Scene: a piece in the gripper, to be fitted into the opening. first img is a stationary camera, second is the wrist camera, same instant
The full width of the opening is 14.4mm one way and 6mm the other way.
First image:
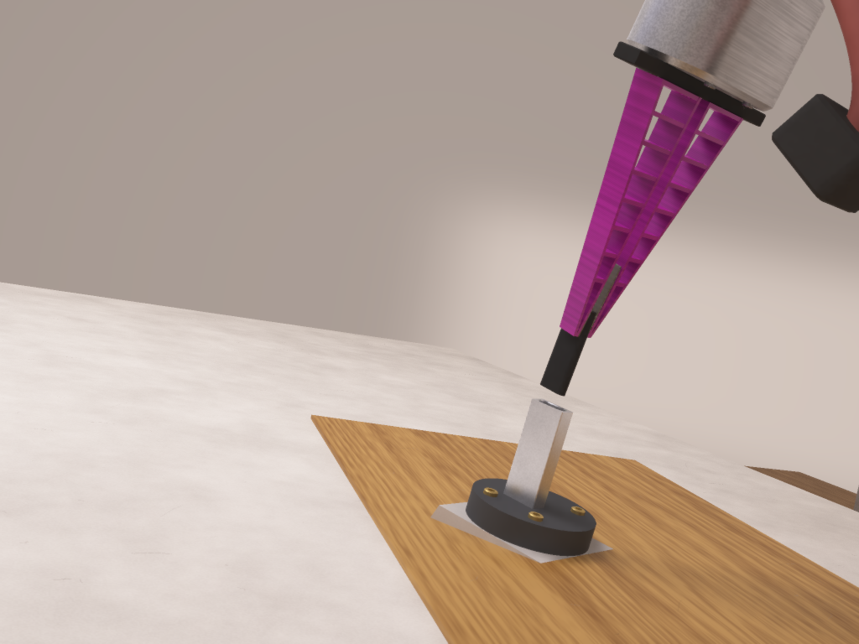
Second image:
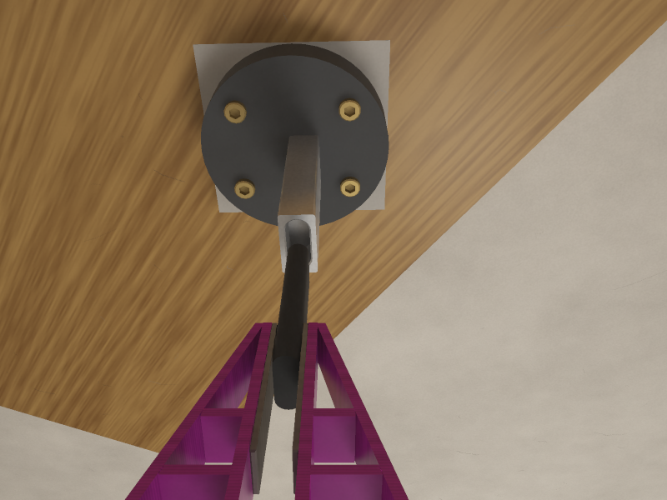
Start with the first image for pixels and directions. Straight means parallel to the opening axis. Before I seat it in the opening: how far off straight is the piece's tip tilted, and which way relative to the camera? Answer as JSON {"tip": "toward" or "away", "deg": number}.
{"tip": "away", "deg": 2}
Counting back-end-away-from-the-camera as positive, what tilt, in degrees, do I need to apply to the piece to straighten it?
2 degrees
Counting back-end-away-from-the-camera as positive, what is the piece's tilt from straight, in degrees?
-2 degrees
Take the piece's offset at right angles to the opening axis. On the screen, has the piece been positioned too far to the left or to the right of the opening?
It has been positioned too far to the left.
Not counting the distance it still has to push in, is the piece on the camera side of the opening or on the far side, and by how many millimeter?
On the far side, 1.0 mm.
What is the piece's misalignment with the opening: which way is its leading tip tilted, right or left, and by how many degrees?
Left, 4 degrees
